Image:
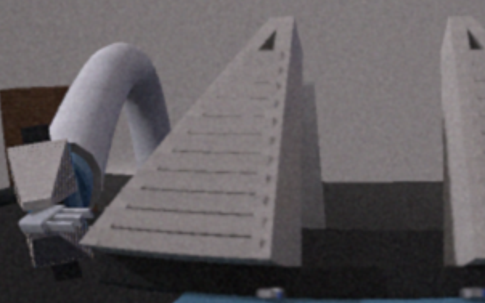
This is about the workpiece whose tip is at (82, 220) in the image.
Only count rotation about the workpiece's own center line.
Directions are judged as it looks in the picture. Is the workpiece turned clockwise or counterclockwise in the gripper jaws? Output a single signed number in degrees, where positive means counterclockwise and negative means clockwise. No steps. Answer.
16
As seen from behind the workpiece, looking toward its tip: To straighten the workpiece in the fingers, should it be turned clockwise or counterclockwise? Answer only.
counterclockwise
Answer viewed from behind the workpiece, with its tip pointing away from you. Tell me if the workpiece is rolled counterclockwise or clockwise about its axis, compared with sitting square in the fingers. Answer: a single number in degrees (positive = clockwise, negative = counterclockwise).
16
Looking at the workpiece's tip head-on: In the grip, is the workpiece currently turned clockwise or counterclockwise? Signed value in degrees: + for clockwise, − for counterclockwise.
-16
